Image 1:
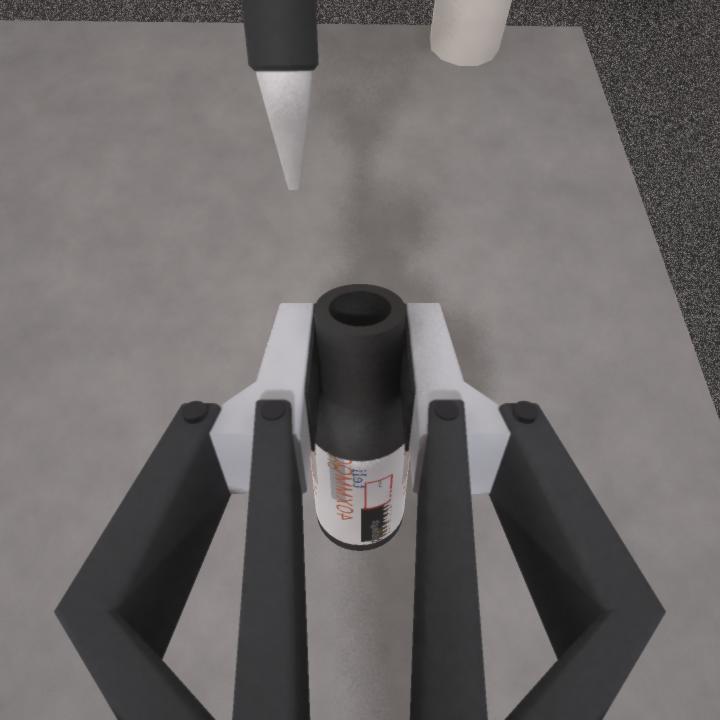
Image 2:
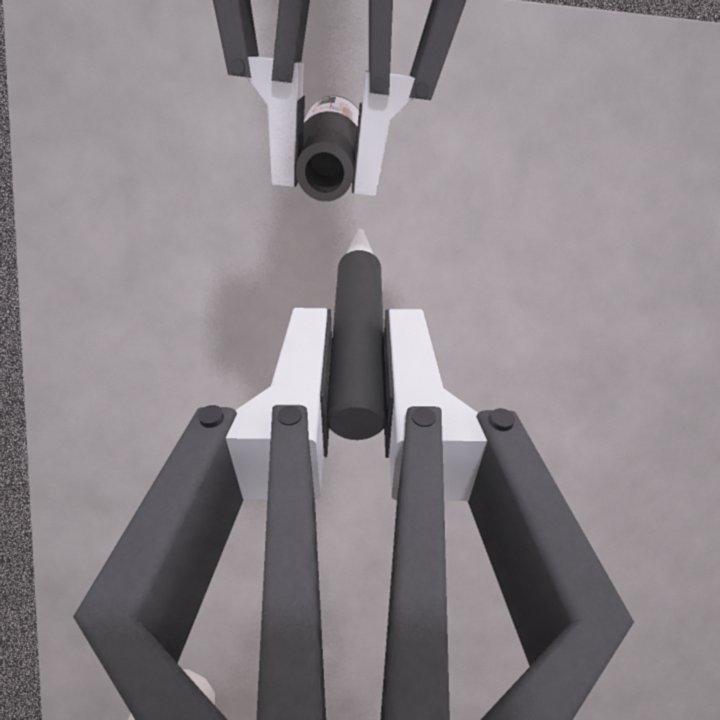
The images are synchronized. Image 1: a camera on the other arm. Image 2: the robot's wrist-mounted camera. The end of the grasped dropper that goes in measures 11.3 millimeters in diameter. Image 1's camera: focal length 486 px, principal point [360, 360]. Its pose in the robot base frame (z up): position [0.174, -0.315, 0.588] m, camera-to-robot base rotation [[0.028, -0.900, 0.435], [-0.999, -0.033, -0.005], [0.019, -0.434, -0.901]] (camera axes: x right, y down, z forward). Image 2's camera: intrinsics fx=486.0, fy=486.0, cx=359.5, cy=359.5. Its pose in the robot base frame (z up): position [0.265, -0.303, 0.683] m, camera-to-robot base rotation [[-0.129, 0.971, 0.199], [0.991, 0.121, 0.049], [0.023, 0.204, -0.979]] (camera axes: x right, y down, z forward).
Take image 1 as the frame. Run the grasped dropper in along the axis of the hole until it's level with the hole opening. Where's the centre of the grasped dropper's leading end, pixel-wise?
[301, 281]
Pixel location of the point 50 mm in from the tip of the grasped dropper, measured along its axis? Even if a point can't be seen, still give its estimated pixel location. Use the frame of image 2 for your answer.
[358, 322]
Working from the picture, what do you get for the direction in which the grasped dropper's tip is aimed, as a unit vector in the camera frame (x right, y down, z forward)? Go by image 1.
[0.01, 0.85, 0.53]
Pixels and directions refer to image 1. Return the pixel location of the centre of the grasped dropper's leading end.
[293, 188]
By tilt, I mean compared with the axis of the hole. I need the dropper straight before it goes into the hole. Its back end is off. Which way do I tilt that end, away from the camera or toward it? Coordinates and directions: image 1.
Toward the camera.
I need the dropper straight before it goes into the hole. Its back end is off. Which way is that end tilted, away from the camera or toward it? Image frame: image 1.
Away from the camera.
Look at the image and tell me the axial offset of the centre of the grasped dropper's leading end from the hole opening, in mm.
24 mm
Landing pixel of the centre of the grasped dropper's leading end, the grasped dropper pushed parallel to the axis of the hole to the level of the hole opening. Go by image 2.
[360, 208]
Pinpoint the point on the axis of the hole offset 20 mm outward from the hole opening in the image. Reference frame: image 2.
[321, 188]
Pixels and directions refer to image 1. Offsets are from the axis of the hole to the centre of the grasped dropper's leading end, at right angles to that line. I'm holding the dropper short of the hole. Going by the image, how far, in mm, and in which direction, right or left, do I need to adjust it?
14 mm, right
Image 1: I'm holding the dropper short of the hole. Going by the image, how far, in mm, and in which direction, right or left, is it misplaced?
14 mm, left
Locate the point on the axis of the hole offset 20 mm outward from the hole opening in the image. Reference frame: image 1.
[360, 227]
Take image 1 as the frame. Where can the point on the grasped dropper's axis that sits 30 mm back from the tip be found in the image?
[280, 24]
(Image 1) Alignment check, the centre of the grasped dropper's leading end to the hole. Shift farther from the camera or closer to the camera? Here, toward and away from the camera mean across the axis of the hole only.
closer
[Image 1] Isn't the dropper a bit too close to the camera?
No
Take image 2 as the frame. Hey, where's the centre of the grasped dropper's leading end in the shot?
[360, 231]
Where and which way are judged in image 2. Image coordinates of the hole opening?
[324, 172]
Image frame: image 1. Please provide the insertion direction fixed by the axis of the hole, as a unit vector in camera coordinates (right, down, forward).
[0.00, 0.76, 0.65]
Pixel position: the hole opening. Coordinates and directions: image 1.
[360, 307]
